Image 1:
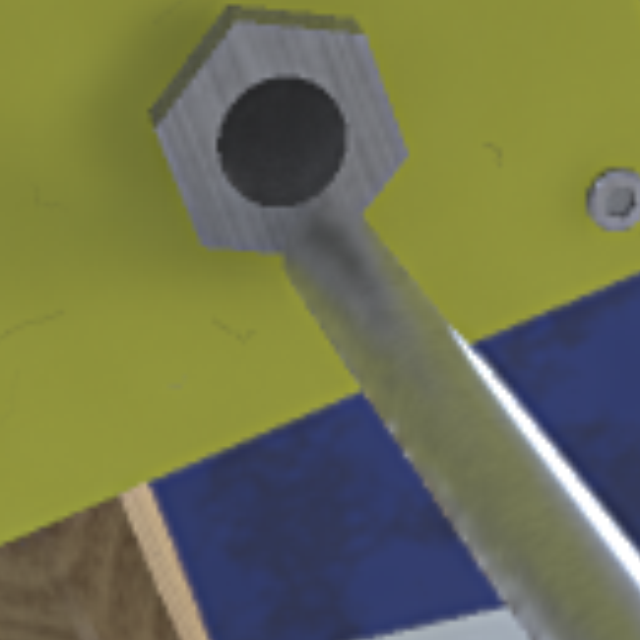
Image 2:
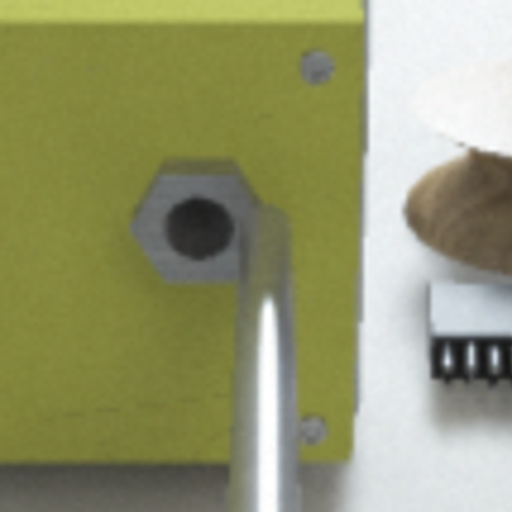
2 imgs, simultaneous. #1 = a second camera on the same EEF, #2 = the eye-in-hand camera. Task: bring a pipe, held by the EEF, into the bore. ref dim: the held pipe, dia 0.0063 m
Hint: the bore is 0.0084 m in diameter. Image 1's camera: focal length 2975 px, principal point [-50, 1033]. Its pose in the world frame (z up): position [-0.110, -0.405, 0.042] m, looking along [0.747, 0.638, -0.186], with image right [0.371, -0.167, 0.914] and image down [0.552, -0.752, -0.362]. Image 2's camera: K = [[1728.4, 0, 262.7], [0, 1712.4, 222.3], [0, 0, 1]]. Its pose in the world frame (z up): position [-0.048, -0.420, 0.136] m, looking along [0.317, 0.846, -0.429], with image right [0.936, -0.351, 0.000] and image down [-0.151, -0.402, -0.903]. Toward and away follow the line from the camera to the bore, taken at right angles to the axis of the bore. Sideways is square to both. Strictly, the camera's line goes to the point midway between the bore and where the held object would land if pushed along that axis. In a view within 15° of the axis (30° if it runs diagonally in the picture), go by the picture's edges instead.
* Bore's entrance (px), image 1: [282, 142]
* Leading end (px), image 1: [329, 254]
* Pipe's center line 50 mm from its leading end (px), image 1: [515, 506]
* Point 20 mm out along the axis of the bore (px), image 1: [324, 228]
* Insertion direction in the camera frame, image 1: [-0.03, -0.51, 0.86]
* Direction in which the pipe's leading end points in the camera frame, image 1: [-0.08, -0.49, 0.87]
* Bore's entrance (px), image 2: [198, 229]
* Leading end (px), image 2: [265, 228]
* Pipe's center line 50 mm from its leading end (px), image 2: [264, 429]
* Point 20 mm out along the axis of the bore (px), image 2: [192, 307]
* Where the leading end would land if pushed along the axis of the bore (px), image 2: [265, 227]
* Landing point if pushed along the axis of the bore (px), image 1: [329, 252]
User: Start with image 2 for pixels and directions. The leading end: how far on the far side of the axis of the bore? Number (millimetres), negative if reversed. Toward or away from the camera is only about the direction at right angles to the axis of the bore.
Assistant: -0.6
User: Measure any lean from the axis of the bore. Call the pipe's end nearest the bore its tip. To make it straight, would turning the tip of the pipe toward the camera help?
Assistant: Yes
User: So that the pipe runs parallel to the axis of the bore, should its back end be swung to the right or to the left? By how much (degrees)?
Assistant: 0°
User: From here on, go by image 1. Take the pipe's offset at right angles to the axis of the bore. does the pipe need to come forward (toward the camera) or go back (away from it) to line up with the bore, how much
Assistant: forward, 8.0 mm
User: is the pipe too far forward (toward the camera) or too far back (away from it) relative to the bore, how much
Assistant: too far back, 8.0 mm
